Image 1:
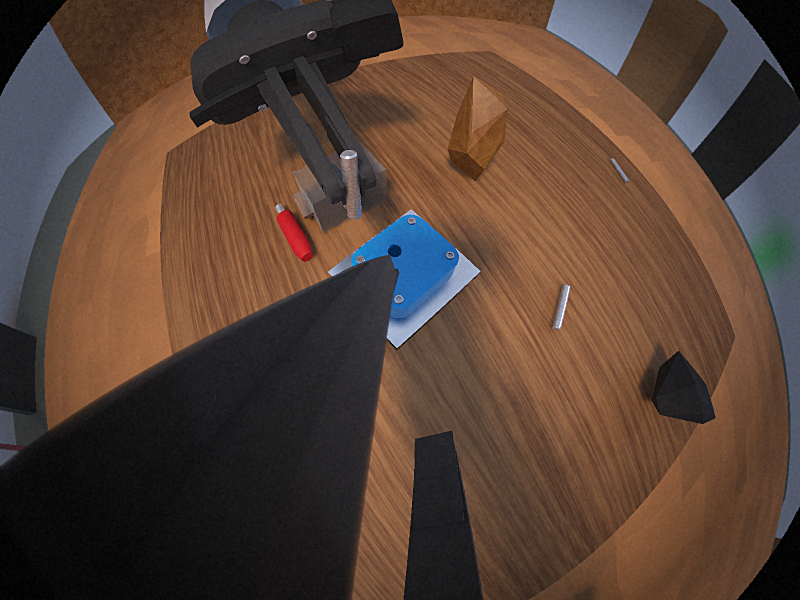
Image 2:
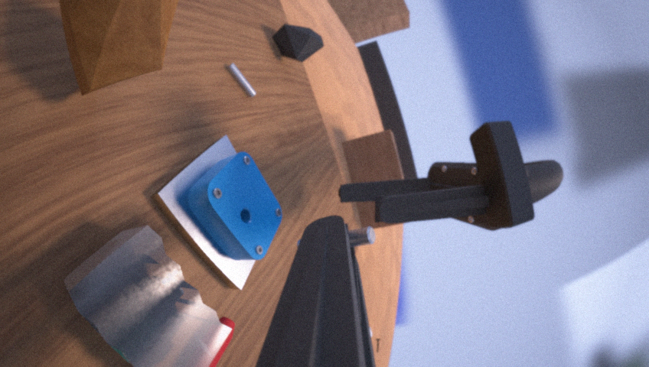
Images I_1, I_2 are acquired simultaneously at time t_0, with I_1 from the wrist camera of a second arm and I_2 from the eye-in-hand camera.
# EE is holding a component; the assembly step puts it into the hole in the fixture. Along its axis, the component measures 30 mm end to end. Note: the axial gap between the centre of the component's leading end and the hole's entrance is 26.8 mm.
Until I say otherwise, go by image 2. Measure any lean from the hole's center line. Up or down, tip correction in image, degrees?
Up 2°
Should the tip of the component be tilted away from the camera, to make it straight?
No
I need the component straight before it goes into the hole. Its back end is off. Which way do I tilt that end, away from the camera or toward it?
Away from the camera.
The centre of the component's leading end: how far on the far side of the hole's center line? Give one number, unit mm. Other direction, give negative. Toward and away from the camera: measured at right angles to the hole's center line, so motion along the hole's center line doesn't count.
-1.8
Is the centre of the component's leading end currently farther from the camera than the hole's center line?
No
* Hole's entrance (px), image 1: (394, 250)
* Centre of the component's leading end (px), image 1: (354, 215)
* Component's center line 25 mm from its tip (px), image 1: (349, 164)
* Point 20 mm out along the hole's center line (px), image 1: (394, 227)
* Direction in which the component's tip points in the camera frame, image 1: [-0.04, 0.48, 0.88]
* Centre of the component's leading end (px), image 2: (300, 246)
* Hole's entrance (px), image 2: (246, 215)
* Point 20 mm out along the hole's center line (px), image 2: (282, 208)
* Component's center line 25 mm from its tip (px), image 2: (359, 237)
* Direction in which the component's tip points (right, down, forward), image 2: [-0.82, 0.26, 0.51]
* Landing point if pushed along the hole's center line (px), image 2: (248, 250)
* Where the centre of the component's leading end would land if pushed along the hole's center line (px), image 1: (362, 248)
